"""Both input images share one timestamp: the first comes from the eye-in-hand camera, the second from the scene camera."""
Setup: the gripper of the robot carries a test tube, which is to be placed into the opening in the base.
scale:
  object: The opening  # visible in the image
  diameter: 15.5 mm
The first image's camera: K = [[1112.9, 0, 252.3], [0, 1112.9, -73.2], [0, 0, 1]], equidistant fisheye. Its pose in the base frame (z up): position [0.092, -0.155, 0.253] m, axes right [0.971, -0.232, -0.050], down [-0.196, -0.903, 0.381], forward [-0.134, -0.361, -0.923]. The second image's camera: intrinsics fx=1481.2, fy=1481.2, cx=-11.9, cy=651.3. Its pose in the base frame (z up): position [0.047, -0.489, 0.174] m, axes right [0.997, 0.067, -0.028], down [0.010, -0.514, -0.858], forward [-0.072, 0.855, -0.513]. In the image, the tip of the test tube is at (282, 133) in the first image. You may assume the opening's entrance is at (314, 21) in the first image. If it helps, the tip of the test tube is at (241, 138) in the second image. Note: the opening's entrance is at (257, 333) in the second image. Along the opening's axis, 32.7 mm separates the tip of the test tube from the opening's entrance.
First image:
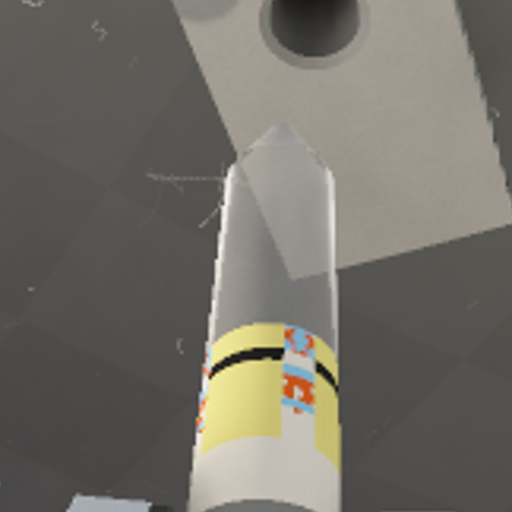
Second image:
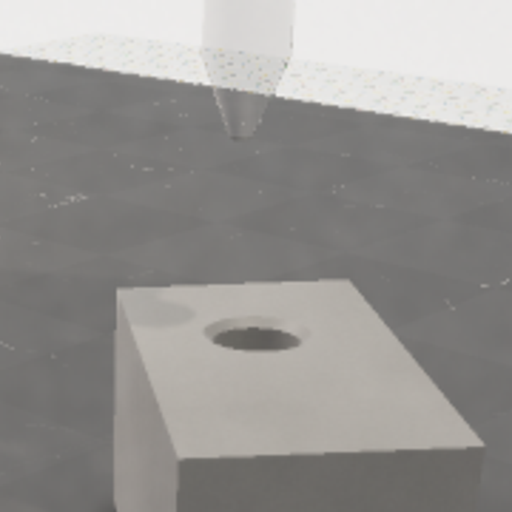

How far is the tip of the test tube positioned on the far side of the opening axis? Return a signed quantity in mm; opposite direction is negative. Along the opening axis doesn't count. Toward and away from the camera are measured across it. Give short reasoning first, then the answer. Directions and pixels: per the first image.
The first image: leading end at (282, 133), opening at (314, 21)
The second image: leading end at (241, 138), opening at (257, 333)
Let g be the gap along the axis, d the offset away from the first image's camera, and s the offset to the right in the first image
s ≈ -4.5 mm
In the first image it looks 15.9 mm out along the axis: 0.46 g + 0.89 d + 0.02 s = 15.9
In the second image it looks 30.8 mm out along the axis: 0.95 g - 0.32 d - 0.04 s = 30.8
Solving: g = 32.6 mm, d = 1.1 mm
Final answer: 1.1

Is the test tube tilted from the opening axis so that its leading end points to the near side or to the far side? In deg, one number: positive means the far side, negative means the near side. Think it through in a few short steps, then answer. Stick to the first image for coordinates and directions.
If it were straight, the test tube would be seen about 33° from end-on
It's seen about 34° from end-on
Its rear end leans 34 - 33 = 1° to the far side, so its leading end points to the near side
Final answer: -1

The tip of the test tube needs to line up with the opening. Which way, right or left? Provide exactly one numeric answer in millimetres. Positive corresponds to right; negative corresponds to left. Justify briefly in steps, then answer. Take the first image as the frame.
Leading end at (282, 133), opening at (314, 21)
Gap along the axis ≈ 32.7 mm
Pushed straight in, it lands at (287, 27)
Its miss has a component of 27.2 px left
Scale that way ≈ 6.0 px/mm
Offset = 27.2 / 6.0 = 4.5 mm
Final answer: 4.5

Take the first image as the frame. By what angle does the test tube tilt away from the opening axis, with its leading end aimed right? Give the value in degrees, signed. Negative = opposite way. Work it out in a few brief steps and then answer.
Leading end at (282, 133)
50 mm back along its center line: (270, 394)
If it were straight, that would be at (268, 390)
The difference has a component of 1.4 px right
At about 9.6 px/mm, that's 1.4 / 9.6 = 0.1 mm
Its rear end leans asin(0.1 / 50) = 0° that way
Final answer: 0

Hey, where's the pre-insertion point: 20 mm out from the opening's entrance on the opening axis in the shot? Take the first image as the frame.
(314, 82)

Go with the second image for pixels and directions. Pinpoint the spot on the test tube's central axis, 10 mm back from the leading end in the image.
(245, 73)

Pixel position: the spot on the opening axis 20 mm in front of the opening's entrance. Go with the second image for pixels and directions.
(265, 217)

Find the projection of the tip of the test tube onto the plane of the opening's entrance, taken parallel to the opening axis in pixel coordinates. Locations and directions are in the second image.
(230, 333)

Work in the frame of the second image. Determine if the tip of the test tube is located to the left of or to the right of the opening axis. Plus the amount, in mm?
4.6 mm left

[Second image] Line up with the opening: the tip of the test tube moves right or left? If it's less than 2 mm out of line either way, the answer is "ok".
right
